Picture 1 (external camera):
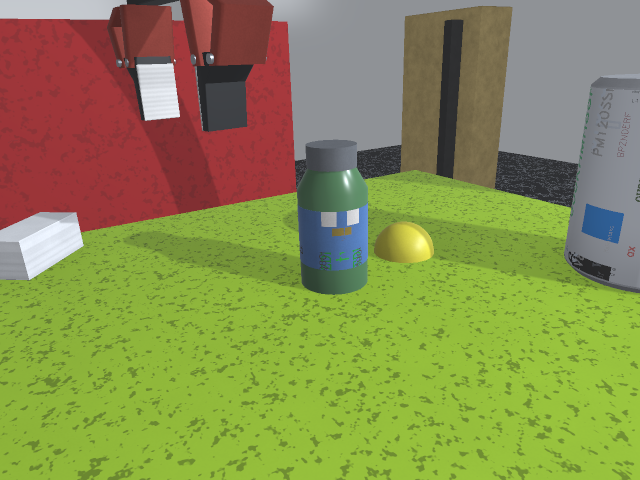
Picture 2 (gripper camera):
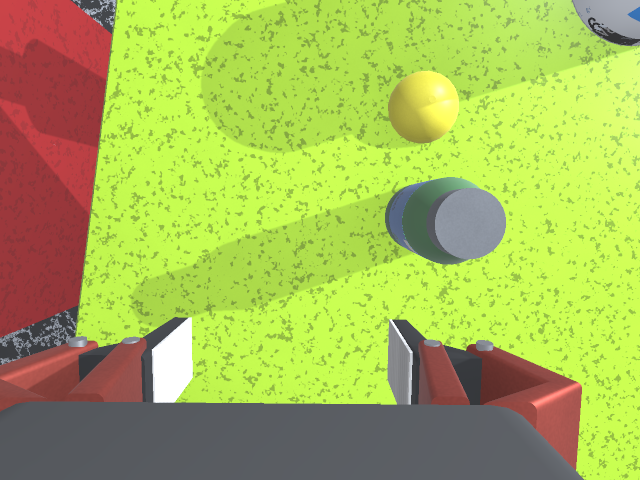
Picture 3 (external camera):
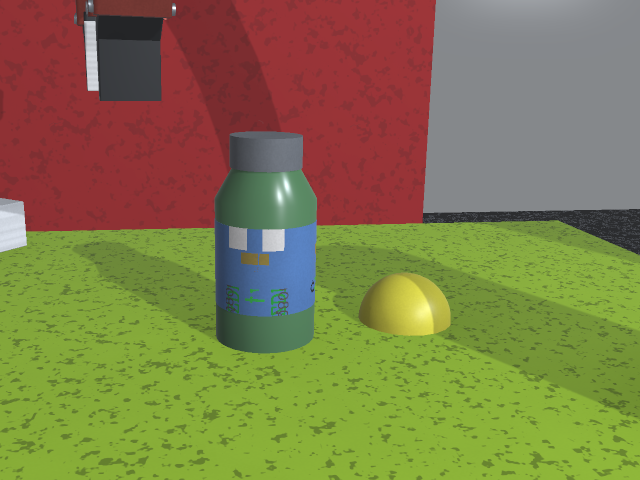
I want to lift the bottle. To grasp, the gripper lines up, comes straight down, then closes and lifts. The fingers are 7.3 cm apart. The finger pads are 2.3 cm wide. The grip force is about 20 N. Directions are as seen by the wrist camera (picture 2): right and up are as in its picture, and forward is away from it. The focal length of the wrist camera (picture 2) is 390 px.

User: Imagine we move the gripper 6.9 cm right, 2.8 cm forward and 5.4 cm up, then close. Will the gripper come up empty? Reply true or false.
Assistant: false
